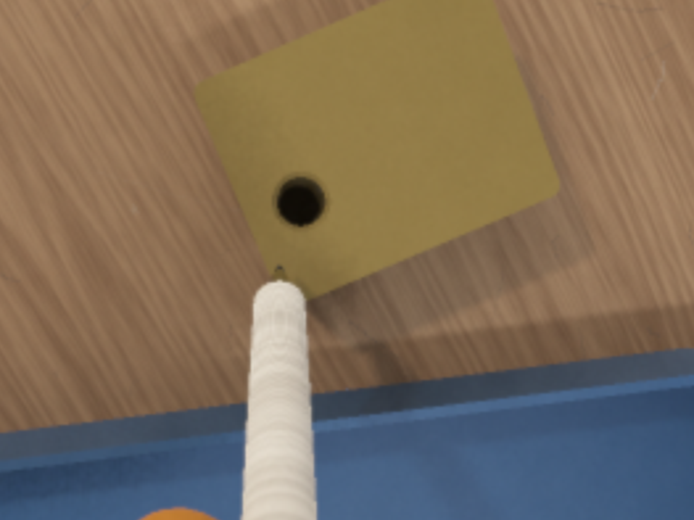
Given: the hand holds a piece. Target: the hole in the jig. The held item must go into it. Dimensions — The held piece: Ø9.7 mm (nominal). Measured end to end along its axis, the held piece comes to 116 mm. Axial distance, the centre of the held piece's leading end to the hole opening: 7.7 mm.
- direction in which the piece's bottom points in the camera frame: [-0.02, -0.53, 0.85]
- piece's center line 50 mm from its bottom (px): [279, 404]
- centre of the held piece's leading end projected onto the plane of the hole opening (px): [279, 265]
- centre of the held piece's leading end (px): [279, 267]
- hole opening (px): [301, 201]
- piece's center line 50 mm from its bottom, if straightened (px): [278, 279]

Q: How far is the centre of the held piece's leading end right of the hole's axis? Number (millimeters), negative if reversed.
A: -4.7
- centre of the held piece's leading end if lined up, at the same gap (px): [302, 200]

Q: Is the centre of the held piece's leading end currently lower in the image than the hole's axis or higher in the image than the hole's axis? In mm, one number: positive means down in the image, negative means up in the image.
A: 13.6

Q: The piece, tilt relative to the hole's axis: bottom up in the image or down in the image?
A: up
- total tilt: 23.1 degrees
